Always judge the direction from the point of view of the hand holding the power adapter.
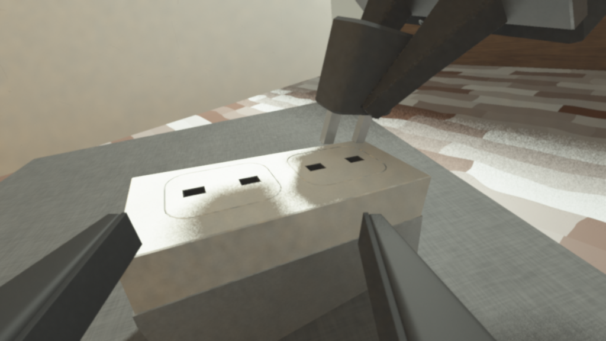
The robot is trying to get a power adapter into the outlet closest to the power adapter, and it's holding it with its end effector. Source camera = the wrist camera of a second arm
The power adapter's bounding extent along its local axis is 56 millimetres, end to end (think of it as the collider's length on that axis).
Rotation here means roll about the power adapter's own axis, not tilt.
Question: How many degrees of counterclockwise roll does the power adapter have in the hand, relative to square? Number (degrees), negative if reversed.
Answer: +5
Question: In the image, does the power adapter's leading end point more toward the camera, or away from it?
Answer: away
